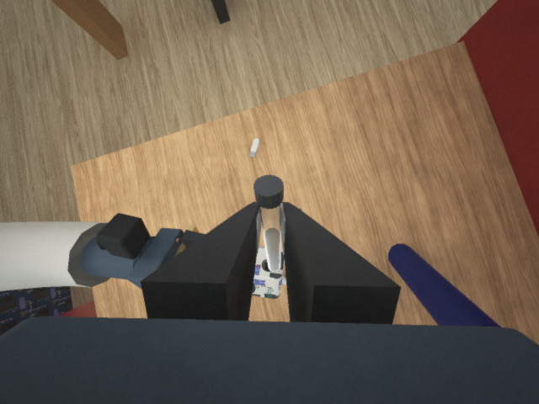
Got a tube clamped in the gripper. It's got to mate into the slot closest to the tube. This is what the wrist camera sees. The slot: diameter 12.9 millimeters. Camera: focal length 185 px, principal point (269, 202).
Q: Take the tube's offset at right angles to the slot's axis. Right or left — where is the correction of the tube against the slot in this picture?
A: Left

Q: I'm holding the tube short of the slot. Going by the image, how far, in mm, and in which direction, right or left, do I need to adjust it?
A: 5.5 mm, left

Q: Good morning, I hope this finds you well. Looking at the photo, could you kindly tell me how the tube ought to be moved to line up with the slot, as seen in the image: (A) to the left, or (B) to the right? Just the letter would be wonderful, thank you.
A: A

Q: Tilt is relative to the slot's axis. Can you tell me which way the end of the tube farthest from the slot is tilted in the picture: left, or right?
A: Left

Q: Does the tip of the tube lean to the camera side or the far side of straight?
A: It leans to the far side, by 5°.

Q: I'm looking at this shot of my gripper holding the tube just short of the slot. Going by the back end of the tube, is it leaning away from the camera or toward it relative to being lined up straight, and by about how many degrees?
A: Toward the camera, 5°

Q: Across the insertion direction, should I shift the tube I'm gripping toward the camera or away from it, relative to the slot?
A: I should shift it away from the camera.

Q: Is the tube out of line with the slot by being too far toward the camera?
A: Yes
